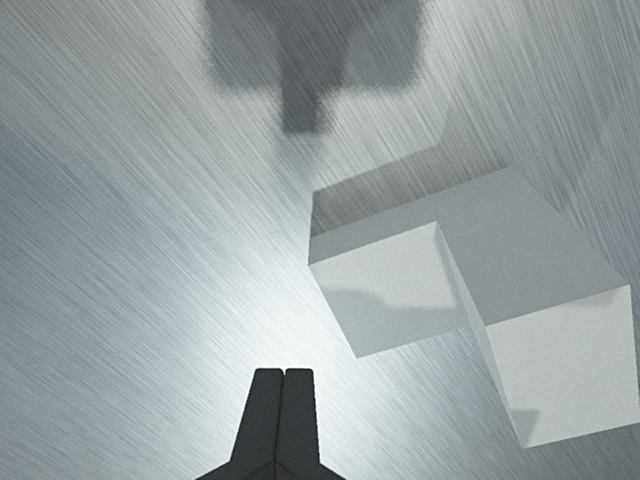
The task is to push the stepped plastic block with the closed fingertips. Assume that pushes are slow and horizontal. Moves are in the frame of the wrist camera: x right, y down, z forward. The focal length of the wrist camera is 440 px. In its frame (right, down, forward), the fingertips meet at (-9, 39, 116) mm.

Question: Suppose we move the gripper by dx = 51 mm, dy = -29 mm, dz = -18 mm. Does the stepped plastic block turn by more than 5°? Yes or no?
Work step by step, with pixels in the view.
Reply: The push goes from (285, 386) to (504, 284).
In the view, it goes mostly right.
The center of mass is at (474, 288). Projected to the push's height, it's at (508, 359).
The push's line passes above the center of mass.
Pushing right, above the center of mass, turns it clockwise.
Answer: Yes
